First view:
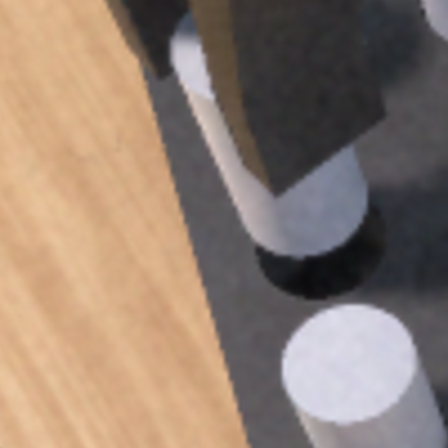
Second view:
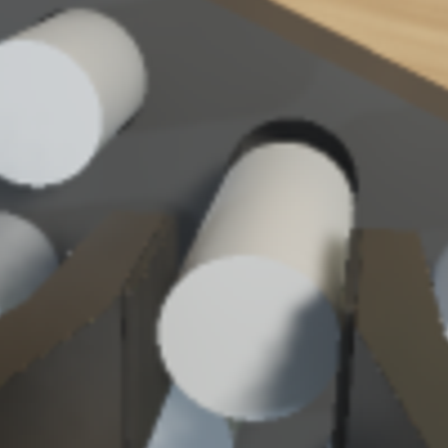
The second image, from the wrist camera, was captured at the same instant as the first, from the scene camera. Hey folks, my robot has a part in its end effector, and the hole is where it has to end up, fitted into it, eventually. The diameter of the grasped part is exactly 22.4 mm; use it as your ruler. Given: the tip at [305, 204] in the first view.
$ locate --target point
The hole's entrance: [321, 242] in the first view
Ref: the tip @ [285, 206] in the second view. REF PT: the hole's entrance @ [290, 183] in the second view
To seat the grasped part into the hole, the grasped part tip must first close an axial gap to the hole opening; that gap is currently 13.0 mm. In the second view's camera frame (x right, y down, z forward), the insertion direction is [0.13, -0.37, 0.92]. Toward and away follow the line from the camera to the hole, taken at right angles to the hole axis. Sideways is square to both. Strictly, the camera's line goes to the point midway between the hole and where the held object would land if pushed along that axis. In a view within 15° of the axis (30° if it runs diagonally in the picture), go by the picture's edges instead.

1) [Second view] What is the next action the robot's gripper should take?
It's lined up and straight, so guide it straight in.
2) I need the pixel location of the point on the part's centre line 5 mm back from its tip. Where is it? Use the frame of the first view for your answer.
[299, 190]
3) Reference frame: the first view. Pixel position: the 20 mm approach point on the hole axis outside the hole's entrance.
[297, 185]
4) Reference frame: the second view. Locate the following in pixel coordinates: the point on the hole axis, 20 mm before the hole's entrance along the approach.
[280, 220]
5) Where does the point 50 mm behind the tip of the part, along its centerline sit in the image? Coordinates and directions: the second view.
[249, 337]
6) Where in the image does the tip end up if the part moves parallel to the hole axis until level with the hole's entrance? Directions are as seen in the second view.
[292, 183]
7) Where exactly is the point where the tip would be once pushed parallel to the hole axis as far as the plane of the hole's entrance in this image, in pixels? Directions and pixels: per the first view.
[320, 241]
